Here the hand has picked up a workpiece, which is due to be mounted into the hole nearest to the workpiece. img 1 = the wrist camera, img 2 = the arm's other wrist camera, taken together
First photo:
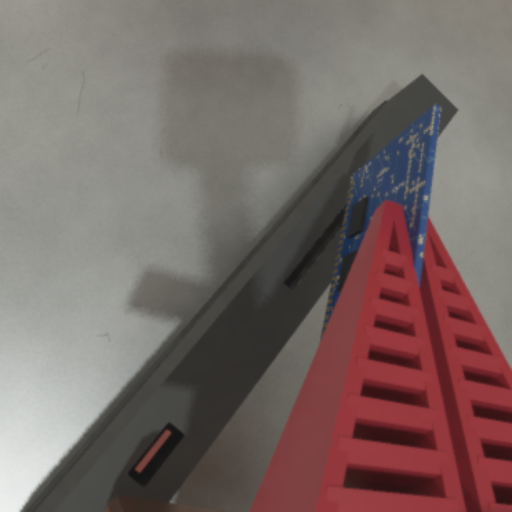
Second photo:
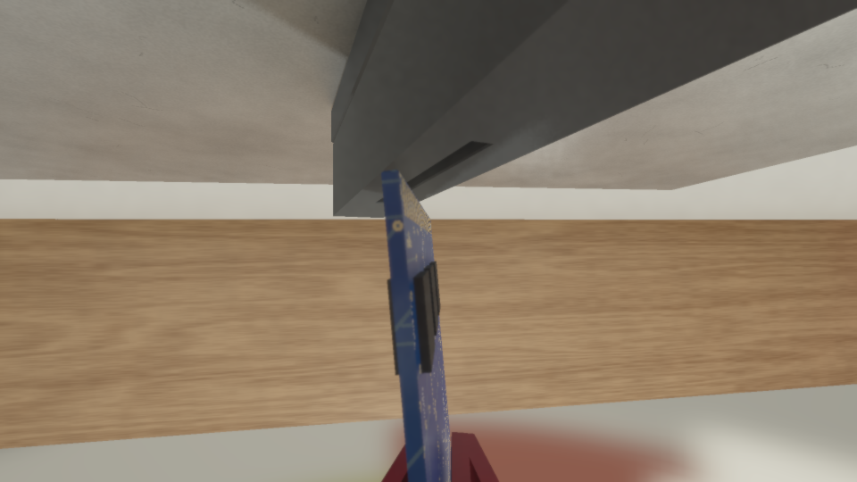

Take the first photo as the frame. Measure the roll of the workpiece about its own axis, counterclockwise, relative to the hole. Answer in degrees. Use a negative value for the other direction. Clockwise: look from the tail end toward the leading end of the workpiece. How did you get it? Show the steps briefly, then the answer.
Across its leading end, its midline runs from [318, 364] to [353, 178]
Matched to the hole, that would run from [277, 344] to [387, 197]
So it's rolled about 26° counterclockwise
Final answer: 26
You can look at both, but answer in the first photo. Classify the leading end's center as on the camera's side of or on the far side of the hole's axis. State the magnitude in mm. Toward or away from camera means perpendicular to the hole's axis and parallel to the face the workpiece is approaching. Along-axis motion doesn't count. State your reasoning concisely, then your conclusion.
The first photo: leading end at [337, 264], hole at [344, 214]
The second photo: leading end at [417, 205], hole at [414, 183]
Let g be the gap along the axis, d the offset away from the first photo's camera, and s the offset downward in the first photo
s ≈ 12.6 mm
In the first photo it looks -7.4 mm out along the axis: 0.43 g + 0.9 d - 0.08 s = -7.4
In the second photo it looks 3.6 mm out along the axis: 0.98 g + 0.14 d - 0.17 s = 3.6
Solving: g = 7.4 mm, d = -10.6 mm
Final answer: 10.6 mm to the camera's side
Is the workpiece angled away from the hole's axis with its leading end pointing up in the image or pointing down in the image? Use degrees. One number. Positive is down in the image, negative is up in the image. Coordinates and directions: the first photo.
4
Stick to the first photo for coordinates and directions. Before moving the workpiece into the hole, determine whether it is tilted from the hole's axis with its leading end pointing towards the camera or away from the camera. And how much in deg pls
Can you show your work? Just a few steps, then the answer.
If it were straight, the workpiece would be seen about 23° from end-on
It's seen about 21° from end-on
Its tail end leans 23 - 21 = 2° towards the camera, so its leading end points away from the camera
Final answer: 2° away
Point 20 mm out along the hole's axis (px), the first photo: [374, 201]
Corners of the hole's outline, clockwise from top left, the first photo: [389, 150], [395, 157], [292, 290], [284, 283]
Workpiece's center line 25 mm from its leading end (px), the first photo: [371, 247]
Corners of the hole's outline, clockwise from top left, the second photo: [375, 203], [472, 141], [490, 144], [386, 203]
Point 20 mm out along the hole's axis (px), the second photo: [415, 277]
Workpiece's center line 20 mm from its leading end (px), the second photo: [428, 326]
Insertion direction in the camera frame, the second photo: [-0.01, -1.00, 0.06]
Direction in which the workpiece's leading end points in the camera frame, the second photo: [-0.09, -1.00, 0.02]
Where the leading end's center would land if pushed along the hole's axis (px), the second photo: [416, 161]
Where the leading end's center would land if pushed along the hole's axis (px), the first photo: [327, 266]
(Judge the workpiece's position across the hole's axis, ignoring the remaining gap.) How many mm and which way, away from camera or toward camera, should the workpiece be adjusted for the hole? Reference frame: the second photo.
16.5 mm away from the camera.
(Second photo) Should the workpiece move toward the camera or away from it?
away
